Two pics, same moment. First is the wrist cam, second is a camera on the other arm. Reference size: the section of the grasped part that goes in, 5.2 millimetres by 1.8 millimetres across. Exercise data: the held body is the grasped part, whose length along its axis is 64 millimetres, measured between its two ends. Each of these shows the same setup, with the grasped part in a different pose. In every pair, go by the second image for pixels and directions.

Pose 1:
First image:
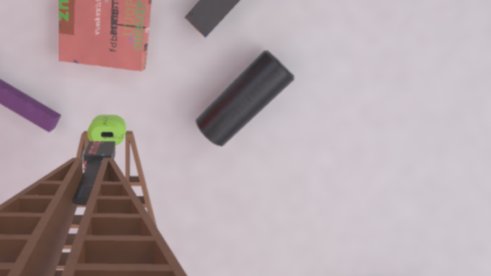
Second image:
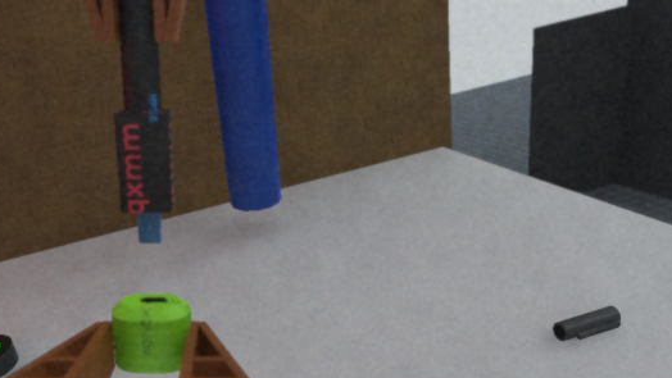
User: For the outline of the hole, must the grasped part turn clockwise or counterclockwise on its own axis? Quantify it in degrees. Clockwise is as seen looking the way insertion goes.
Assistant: 0°
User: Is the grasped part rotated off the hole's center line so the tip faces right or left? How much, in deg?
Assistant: 0°
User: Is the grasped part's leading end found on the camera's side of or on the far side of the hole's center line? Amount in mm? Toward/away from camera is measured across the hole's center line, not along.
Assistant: 0.0 mm
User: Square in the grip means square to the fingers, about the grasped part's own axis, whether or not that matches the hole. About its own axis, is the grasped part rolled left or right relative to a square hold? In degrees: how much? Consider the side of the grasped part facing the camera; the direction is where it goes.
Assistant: 0°
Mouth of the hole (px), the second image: (153, 299)

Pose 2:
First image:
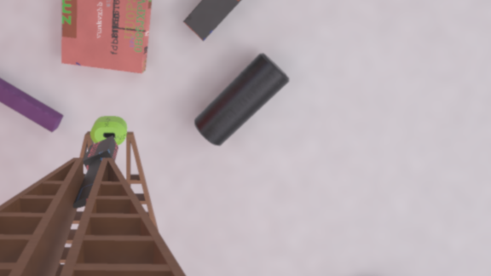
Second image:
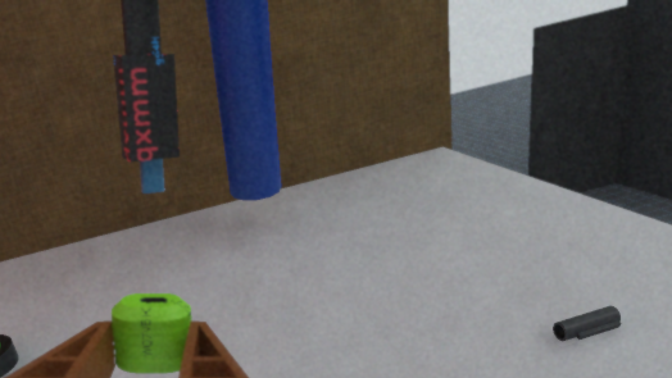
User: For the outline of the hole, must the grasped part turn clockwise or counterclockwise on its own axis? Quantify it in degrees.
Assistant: Clockwise, 25°
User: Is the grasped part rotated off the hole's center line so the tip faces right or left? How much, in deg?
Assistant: Right, 1°
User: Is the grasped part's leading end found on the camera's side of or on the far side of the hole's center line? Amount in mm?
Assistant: Far side, 3.6 mm
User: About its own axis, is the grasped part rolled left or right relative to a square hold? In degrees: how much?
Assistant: Right, 25°
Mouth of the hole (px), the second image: (153, 299)

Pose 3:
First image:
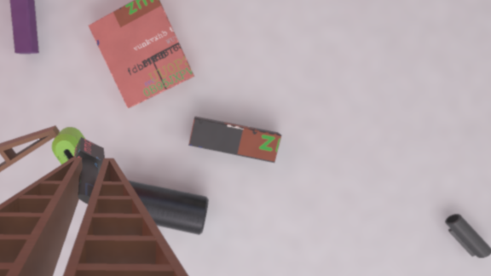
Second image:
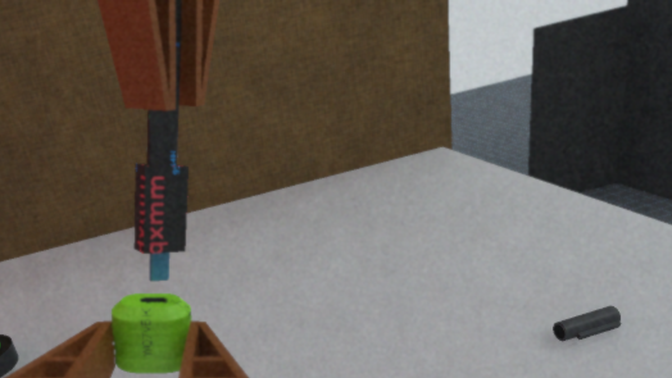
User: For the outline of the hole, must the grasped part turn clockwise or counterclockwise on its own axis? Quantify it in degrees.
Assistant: Clockwise, 29°
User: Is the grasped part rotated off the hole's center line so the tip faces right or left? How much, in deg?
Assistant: Left, 4°
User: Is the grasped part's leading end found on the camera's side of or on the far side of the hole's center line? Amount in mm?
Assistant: Far side, 11.2 mm
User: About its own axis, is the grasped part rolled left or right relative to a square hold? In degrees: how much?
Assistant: Left, 29°
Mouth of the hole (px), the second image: (153, 299)

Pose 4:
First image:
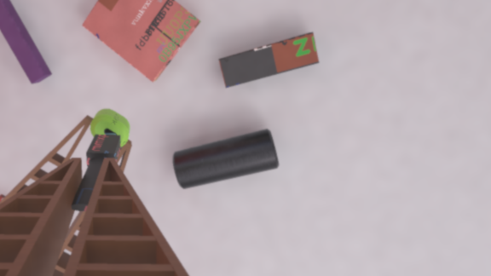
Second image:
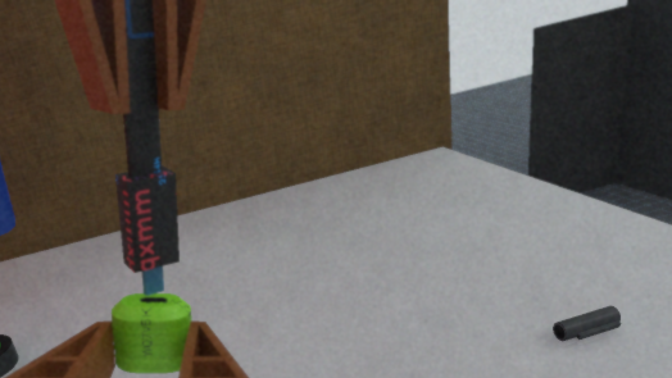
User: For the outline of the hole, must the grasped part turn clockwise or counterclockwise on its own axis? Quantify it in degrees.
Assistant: Clockwise, 31°
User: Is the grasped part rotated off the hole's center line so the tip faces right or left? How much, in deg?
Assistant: Right, 1°
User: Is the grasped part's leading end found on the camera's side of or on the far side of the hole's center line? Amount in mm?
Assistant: Camera's side, 0.1 mm
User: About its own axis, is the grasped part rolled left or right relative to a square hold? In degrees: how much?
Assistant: 0°
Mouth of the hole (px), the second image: (153, 299)

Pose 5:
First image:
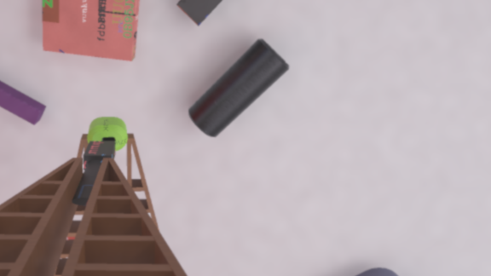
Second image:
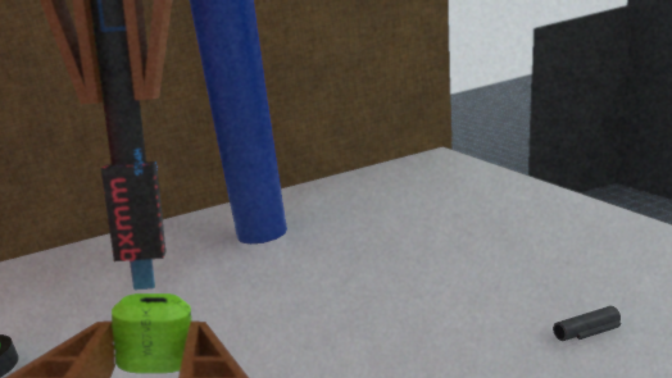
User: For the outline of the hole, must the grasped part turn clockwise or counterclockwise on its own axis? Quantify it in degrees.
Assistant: 0°
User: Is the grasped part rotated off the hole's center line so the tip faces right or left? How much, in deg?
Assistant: Right, 3°
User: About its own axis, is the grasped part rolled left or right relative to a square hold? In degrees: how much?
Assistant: 0°
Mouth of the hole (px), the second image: (153, 299)
